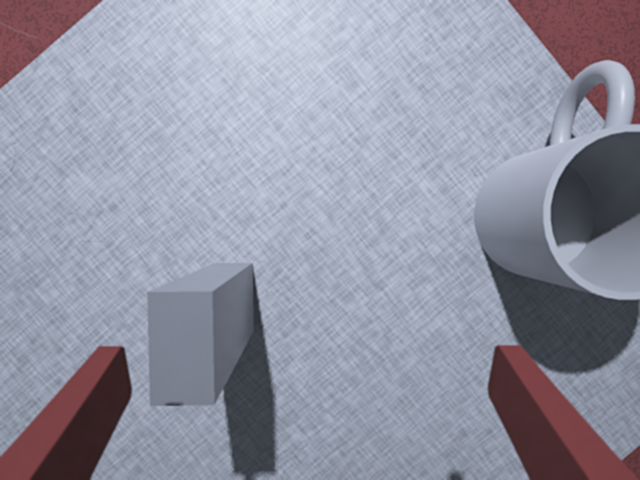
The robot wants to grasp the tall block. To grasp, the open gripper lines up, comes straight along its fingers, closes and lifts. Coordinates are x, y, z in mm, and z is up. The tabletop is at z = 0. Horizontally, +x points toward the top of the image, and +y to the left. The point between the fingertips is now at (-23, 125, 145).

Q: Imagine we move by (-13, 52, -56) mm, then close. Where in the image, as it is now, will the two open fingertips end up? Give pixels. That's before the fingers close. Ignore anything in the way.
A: (52, 355) and (305, 354)

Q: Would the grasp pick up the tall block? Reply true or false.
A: true
